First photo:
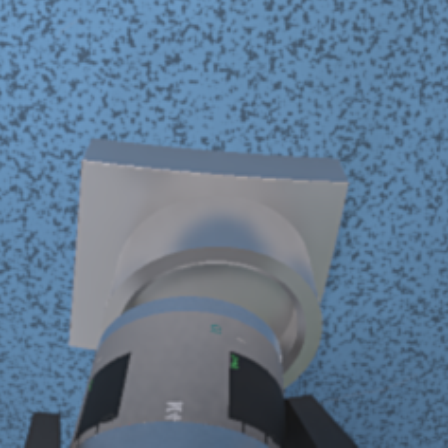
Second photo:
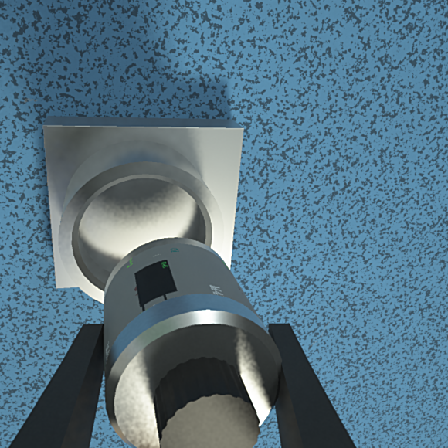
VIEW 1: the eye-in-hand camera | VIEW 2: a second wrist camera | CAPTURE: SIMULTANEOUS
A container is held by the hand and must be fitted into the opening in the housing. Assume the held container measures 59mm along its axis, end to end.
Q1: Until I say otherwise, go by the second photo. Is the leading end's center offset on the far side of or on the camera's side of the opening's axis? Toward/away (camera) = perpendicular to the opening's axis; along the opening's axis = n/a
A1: far side
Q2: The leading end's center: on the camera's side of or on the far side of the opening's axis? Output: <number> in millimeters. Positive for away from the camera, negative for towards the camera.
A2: +10.9
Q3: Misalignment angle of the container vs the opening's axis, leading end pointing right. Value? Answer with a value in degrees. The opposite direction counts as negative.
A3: -1
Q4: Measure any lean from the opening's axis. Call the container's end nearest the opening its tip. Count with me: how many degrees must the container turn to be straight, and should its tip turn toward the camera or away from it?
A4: 4 degrees, toward the camera.
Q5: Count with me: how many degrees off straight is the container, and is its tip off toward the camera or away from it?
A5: 4 degrees, away from the camera.
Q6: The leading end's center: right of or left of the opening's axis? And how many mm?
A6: right, 4.2 mm
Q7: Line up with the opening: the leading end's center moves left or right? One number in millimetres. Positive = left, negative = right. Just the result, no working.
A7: +4.2
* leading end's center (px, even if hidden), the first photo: [188, 357]
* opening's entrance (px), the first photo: [211, 337]
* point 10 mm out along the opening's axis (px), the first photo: [210, 360]
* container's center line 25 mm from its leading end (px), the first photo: [180, 437]
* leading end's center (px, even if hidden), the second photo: [169, 295]
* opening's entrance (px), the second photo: [144, 241]
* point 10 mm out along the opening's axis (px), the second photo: [147, 254]
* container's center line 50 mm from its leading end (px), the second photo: [201, 404]
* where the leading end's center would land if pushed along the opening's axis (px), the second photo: [161, 263]
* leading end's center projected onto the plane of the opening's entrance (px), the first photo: [192, 307]
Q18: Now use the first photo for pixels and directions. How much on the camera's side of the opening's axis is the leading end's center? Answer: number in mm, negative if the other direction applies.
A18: +10.3
